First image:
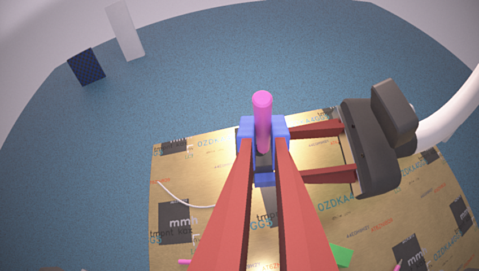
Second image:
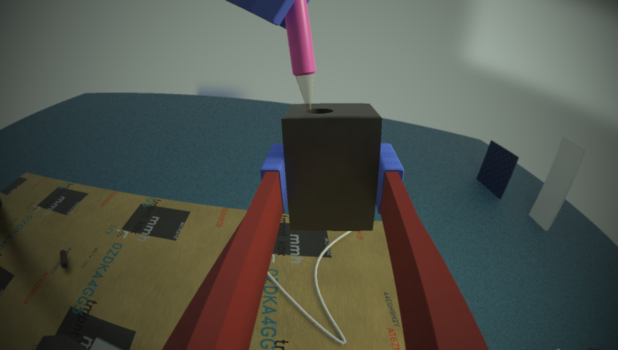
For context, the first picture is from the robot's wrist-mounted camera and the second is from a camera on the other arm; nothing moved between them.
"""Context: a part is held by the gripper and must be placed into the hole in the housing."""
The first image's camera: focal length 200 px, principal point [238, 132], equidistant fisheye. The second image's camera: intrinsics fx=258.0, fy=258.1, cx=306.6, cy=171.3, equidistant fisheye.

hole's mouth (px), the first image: [259, 150]
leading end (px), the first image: [263, 153]
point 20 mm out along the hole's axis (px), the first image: [259, 139]
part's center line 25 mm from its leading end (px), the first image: [263, 143]
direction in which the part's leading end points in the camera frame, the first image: [0.12, 0.40, 0.91]
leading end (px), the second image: [309, 109]
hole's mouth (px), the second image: [319, 111]
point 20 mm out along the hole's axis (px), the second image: [318, 65]
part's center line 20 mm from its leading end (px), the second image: [303, 63]
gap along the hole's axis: 1.3 mm
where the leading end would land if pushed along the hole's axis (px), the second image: [309, 112]
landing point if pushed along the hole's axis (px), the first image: [263, 154]

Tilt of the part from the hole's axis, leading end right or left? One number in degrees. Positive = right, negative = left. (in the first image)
0

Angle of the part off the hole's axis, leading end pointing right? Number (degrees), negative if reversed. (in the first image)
0

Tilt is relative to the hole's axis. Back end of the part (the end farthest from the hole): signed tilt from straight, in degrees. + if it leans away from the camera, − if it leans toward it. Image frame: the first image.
-5°

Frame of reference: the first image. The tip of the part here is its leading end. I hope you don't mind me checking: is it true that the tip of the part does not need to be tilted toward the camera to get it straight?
No

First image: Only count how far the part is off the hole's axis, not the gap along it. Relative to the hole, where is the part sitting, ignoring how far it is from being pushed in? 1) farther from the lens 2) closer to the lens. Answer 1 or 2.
2

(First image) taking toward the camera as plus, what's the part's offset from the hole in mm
+4.2 mm

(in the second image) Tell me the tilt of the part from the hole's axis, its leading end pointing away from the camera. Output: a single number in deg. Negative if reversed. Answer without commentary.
-1

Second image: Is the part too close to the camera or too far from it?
Too close

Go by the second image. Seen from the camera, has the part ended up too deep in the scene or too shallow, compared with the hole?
Too shallow
